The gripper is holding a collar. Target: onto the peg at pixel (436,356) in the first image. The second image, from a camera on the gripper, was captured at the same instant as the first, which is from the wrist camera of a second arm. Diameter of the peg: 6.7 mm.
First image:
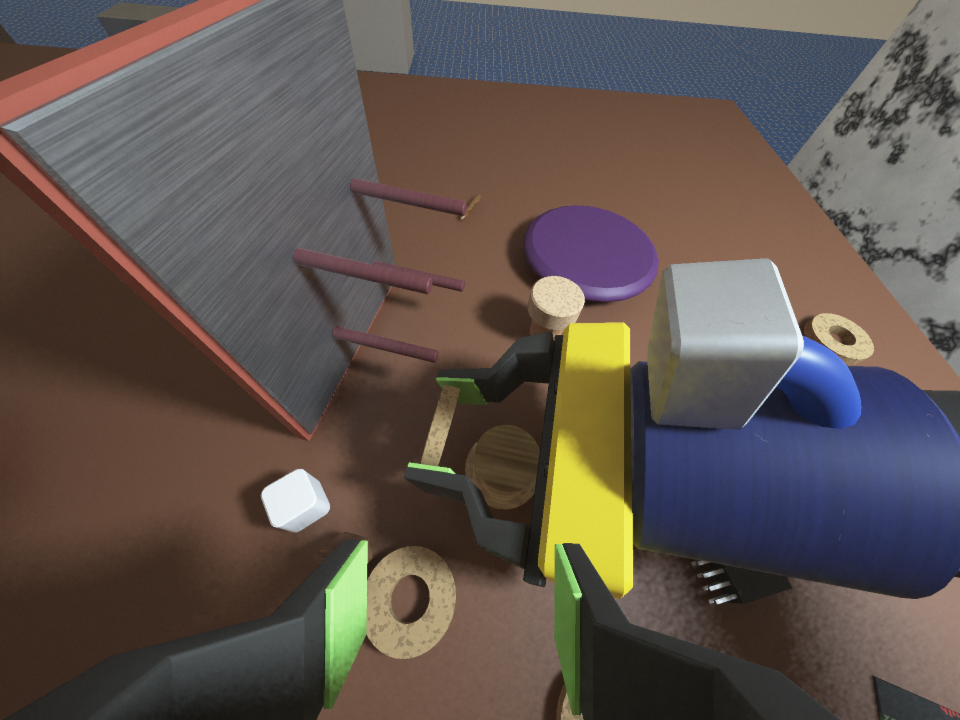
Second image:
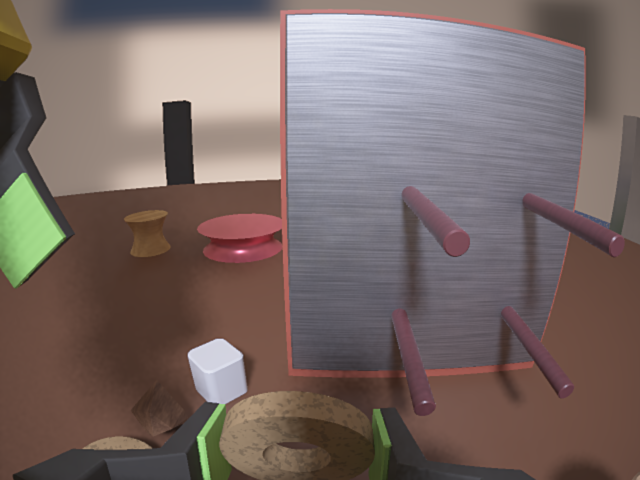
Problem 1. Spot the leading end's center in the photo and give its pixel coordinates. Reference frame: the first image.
(432, 425)

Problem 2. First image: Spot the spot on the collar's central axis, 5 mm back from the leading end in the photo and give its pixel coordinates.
(442, 428)

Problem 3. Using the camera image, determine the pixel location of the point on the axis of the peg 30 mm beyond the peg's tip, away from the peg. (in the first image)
(493, 370)

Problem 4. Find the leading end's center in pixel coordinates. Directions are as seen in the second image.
(298, 434)

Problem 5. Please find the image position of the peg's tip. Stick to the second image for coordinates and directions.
(425, 409)

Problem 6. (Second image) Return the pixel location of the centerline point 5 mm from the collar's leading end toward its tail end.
(297, 449)

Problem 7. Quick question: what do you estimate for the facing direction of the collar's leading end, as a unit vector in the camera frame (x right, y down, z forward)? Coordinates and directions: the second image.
[0.02, -0.45, 0.89]

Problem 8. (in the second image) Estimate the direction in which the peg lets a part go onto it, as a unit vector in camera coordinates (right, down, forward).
[0.05, -0.32, 0.95]

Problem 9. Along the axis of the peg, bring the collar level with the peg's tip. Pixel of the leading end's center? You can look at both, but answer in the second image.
(301, 410)

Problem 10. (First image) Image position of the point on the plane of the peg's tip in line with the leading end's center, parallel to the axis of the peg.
(412, 420)

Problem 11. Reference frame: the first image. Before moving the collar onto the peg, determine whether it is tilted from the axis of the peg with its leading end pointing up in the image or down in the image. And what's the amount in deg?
2 degrees up

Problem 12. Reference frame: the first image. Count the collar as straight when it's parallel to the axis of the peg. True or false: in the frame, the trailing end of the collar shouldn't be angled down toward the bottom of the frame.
True

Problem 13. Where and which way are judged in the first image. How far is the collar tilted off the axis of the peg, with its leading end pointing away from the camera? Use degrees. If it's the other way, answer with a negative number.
-8

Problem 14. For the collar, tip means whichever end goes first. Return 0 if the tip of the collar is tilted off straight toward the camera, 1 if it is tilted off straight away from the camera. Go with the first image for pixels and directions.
0

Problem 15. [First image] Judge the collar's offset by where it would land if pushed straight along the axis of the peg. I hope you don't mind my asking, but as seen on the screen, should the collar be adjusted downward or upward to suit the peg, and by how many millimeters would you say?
Upward, 33.0 mm

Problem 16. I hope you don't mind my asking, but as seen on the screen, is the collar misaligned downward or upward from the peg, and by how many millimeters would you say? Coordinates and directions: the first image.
Downward, 33.0 mm

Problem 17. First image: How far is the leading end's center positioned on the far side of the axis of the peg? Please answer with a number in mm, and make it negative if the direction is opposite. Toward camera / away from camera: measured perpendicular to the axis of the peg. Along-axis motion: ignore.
-15.3
